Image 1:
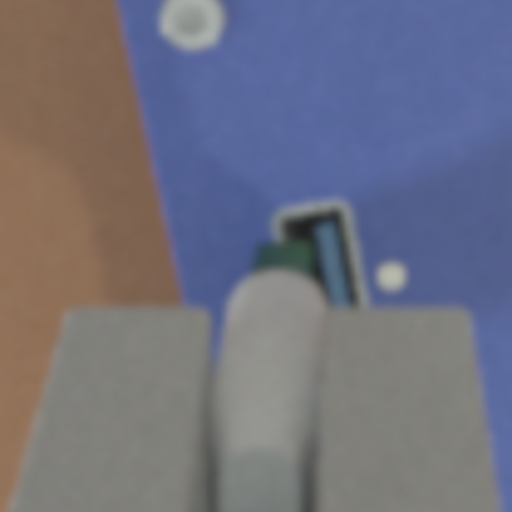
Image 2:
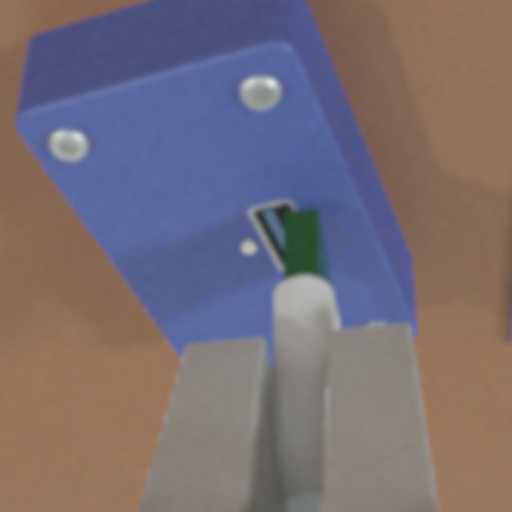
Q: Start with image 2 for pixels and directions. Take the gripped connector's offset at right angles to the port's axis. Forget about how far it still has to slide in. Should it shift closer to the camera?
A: No
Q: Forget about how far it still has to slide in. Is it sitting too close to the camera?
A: Yes
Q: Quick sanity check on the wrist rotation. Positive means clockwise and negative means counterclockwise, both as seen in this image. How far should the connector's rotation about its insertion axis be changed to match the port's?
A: -10°
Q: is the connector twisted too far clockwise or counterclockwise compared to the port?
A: clockwise
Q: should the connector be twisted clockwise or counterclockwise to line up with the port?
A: counterclockwise
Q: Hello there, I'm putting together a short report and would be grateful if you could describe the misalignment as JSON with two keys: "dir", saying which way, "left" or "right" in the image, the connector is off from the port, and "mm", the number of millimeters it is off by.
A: {"dir": "right", "mm": 2.8}
